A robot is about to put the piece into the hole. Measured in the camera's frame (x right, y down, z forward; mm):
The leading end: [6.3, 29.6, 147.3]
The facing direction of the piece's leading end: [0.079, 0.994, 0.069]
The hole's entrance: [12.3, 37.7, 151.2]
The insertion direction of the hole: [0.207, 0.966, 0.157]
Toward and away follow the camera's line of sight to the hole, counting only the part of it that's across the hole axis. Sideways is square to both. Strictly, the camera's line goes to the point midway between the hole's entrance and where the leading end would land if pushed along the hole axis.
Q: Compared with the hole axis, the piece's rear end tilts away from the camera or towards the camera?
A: away
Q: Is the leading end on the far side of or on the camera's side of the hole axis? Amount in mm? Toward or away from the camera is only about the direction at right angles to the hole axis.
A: camera's side, 2 mm
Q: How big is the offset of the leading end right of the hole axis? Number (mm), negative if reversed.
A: -4
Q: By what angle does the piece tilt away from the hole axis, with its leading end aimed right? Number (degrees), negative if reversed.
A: -7
